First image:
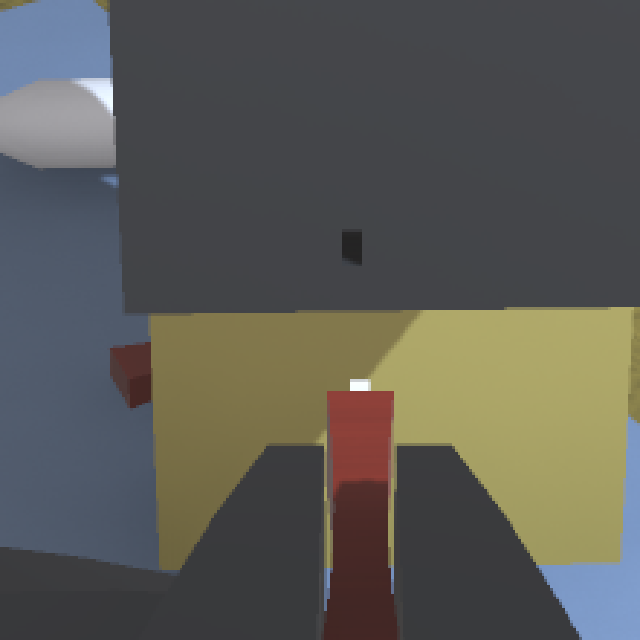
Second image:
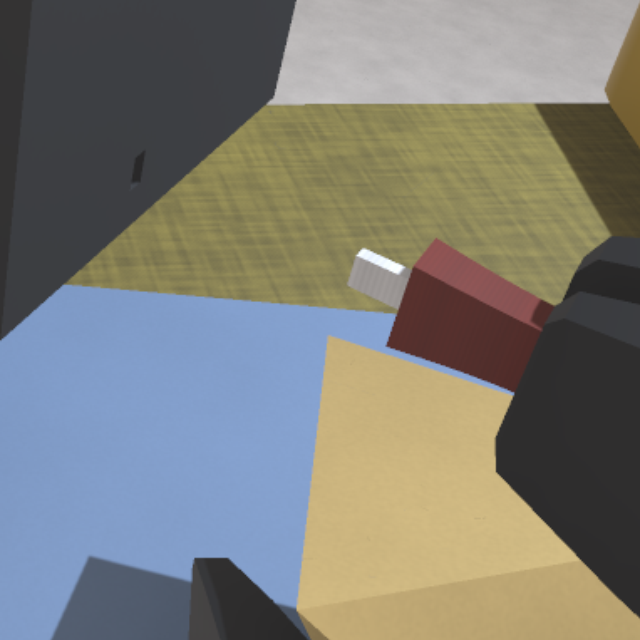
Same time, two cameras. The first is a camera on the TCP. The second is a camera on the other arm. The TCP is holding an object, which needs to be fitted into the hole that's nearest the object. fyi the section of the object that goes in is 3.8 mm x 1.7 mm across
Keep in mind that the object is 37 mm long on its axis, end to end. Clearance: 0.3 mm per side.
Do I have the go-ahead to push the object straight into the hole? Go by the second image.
Yes. It's lined up and straight, so push it straight in.

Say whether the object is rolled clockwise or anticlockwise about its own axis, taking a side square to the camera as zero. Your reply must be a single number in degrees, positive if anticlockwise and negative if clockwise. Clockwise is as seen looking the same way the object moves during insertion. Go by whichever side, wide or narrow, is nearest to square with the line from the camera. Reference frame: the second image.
36

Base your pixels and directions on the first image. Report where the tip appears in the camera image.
(359, 397)

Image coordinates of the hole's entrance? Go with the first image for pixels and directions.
(352, 248)

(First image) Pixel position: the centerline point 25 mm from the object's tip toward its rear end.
(360, 589)

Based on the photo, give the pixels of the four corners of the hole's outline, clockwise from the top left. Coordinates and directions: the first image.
(341, 230), (362, 230), (362, 266), (341, 266)

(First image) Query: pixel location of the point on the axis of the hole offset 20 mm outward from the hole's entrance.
(356, 364)

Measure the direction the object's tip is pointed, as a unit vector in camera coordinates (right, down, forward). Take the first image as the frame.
[0.01, -0.33, 0.94]

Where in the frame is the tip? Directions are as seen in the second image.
(354, 266)

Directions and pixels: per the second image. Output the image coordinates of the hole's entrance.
(137, 170)

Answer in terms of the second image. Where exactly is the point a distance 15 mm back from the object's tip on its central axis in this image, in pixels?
(504, 335)

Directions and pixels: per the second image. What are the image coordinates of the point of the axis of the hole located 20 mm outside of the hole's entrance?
(308, 246)

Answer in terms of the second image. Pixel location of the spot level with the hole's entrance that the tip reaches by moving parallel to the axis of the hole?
(138, 170)

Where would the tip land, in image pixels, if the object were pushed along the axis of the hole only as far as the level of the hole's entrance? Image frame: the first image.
(353, 249)

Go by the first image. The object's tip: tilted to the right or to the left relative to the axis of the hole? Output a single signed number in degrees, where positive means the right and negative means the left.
1
